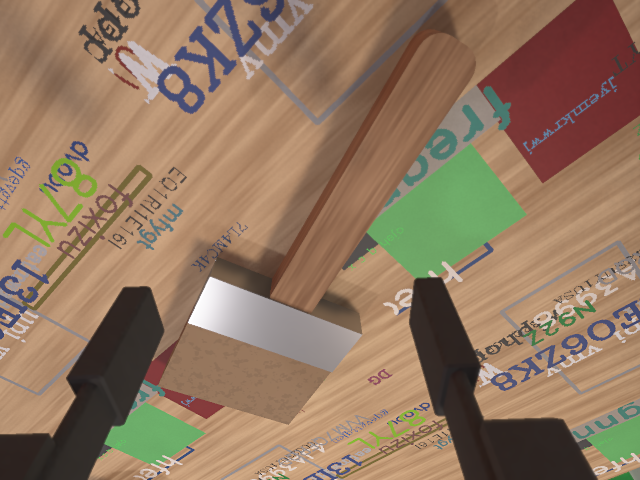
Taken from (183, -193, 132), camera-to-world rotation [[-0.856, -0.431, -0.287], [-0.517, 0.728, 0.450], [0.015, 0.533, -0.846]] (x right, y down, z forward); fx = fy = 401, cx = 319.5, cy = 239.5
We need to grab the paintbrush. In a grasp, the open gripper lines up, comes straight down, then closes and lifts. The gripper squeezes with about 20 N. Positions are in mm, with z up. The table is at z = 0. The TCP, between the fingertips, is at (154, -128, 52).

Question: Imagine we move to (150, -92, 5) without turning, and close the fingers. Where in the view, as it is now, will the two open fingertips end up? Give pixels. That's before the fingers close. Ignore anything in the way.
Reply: (175, 290) and (338, 285)

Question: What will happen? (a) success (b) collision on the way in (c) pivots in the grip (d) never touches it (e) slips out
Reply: a

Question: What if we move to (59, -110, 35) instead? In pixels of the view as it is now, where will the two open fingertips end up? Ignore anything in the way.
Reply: (395, 403) and (566, 397)

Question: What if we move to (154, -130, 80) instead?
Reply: (115, 400) and (444, 390)

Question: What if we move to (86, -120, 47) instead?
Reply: (353, 392) and (553, 386)
